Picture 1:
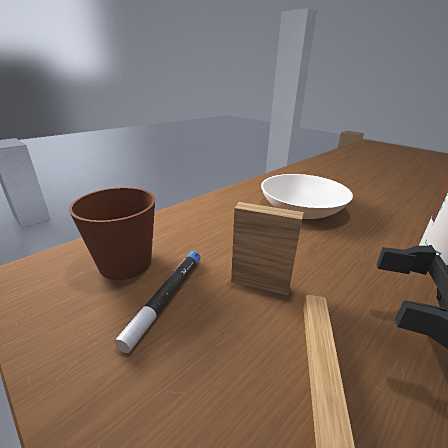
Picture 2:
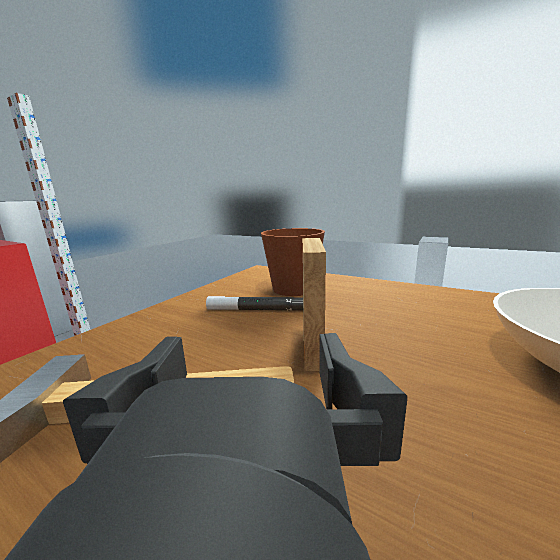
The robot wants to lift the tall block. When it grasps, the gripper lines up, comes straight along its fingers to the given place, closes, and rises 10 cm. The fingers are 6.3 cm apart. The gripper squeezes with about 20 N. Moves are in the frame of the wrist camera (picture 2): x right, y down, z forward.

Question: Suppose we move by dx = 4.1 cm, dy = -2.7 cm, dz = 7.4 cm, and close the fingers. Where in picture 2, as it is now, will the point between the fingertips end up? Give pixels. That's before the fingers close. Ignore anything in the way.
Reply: (317, 290)

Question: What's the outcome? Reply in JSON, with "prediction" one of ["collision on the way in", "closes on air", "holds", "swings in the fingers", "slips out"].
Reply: {"prediction": "holds"}
